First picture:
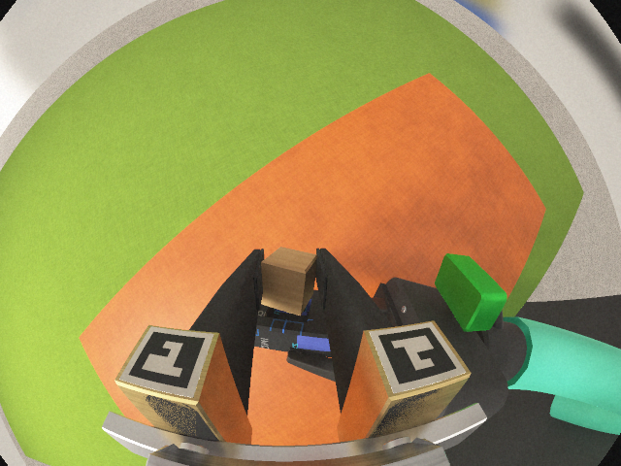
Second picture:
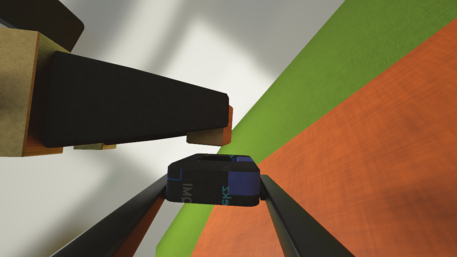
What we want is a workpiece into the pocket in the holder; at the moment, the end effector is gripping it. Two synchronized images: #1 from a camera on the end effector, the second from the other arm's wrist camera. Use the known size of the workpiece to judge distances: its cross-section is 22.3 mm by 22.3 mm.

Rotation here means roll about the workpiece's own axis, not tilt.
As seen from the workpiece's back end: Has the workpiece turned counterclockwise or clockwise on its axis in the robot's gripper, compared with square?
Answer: Clockwise
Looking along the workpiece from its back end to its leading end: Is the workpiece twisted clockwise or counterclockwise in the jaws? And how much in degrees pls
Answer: Clockwise, 21°
